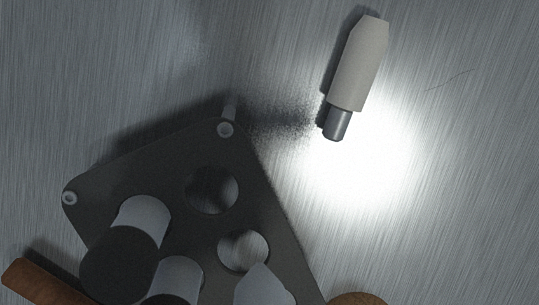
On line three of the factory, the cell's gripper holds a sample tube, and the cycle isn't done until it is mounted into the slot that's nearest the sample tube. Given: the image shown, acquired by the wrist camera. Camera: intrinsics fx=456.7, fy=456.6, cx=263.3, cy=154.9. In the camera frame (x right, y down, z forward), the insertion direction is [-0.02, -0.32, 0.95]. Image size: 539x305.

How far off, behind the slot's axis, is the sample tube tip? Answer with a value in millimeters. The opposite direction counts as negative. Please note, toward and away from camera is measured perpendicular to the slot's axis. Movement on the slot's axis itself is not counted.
4.3
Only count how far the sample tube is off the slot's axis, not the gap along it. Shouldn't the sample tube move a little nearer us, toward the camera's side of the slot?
Yes
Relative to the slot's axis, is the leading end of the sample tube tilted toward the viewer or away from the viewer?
Toward
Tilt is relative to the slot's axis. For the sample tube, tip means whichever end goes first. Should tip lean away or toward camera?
away
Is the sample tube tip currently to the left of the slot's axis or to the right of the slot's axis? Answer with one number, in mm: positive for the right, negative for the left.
6.3
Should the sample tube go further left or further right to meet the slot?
left
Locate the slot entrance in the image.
x=242, y=252
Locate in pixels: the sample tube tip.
x=259, y=266
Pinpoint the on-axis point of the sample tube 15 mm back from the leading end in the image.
x=259, y=293
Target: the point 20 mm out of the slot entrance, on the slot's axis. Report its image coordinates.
x=241, y=284
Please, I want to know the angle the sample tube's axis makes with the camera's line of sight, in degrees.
36°
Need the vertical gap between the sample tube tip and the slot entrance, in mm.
2.7 mm
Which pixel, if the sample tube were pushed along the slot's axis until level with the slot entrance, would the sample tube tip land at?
x=259, y=263
